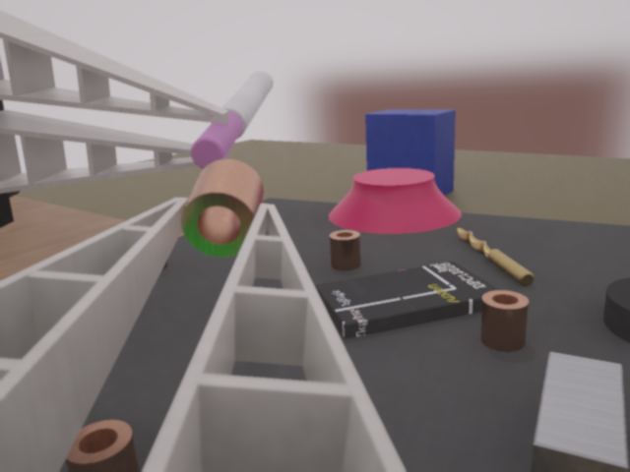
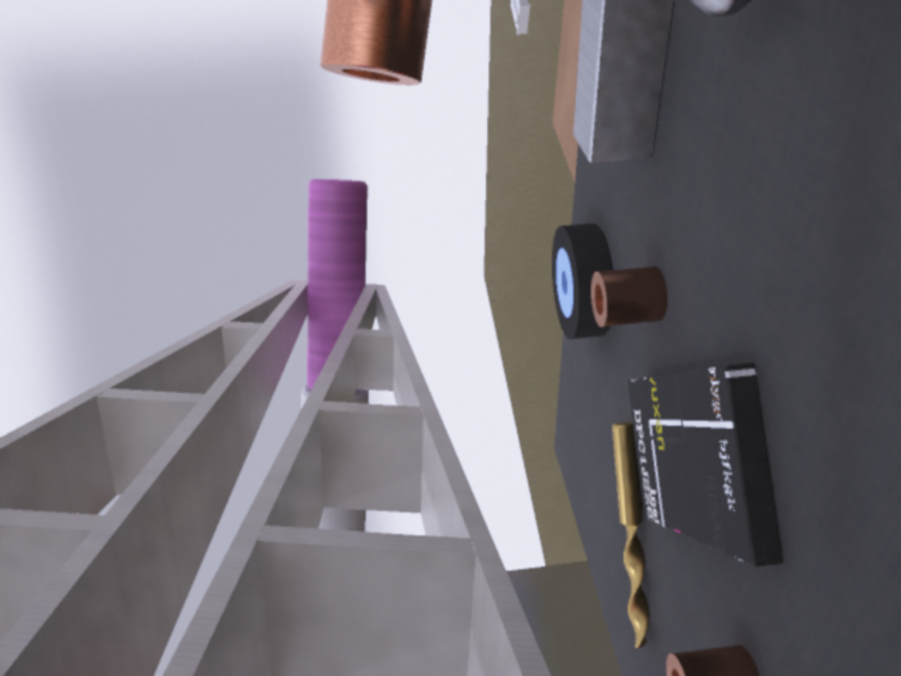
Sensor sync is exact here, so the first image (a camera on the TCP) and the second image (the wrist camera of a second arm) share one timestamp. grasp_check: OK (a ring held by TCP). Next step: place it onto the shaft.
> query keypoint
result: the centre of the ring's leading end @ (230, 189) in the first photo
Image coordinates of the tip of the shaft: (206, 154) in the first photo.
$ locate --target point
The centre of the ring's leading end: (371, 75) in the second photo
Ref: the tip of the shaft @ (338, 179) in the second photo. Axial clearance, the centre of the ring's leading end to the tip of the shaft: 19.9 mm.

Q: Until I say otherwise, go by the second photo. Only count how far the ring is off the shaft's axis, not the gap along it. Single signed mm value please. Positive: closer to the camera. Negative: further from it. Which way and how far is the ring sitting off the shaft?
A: -10.7

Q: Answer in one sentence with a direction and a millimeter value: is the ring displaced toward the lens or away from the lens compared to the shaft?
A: It is displaced 10.7 mm away from the lens.

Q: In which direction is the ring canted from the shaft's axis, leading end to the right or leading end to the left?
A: Left

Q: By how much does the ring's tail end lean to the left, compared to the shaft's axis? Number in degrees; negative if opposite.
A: -5.9
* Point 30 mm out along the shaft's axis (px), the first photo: (182, 185)
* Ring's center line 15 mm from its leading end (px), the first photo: (222, 213)
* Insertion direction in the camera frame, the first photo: [0.04, -0.43, 0.90]
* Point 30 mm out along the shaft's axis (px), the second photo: (340, 7)
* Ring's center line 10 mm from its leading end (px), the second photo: (377, 21)
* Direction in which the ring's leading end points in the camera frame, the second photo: [-0.15, 0.97, 0.19]
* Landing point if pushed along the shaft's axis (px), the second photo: (368, 179)
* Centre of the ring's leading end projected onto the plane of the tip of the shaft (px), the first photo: (241, 168)

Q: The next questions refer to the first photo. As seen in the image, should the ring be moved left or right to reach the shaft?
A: Left

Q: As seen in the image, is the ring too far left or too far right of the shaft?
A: Too far right
